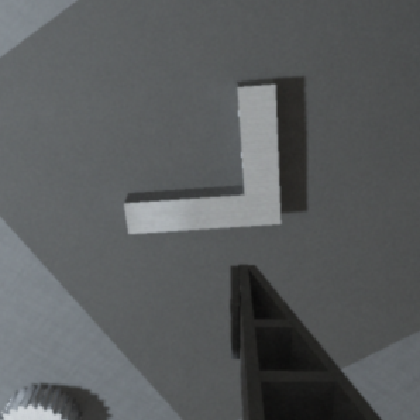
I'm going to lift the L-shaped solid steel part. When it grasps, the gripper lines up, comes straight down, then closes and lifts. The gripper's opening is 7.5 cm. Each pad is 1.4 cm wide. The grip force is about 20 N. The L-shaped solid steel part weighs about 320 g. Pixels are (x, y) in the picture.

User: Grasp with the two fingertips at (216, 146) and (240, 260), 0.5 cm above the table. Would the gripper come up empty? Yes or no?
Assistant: No
